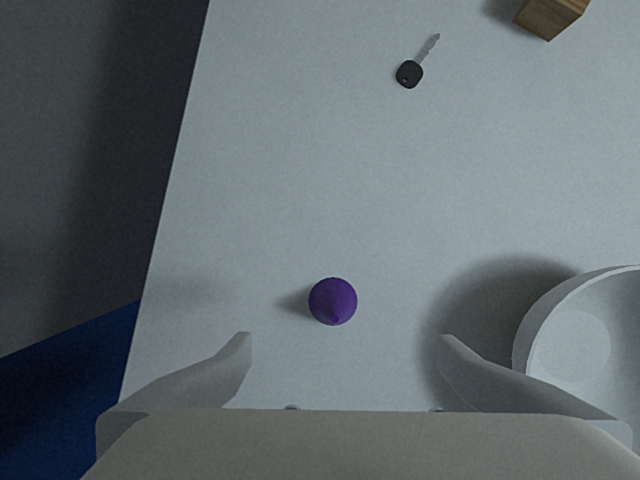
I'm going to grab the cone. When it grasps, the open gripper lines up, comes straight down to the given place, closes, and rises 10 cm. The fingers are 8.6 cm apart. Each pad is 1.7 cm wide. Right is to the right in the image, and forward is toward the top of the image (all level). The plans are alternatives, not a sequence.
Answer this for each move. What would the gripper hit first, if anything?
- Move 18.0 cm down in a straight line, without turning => The table
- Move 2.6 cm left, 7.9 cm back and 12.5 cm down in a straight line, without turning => Nothing
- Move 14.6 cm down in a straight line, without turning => Nothing
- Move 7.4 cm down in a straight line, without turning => Nothing
